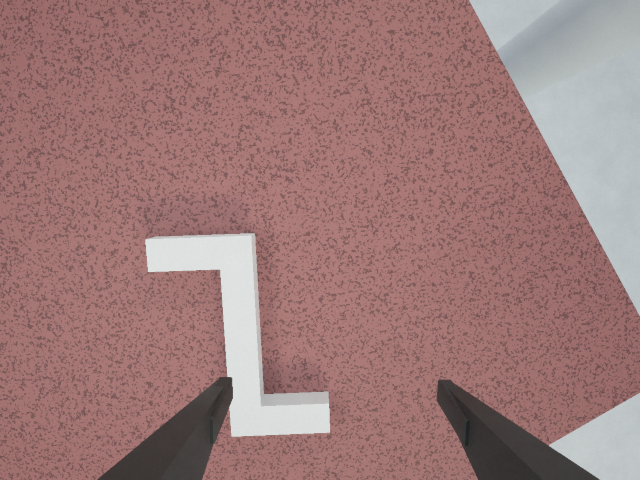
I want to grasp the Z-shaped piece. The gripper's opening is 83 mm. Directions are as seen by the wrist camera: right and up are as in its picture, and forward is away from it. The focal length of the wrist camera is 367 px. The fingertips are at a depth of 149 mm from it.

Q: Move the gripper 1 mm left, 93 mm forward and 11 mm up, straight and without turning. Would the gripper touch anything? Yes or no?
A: No

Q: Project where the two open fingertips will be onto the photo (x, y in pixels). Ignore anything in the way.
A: (264, 314) and (390, 315)

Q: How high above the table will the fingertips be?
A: 28 mm
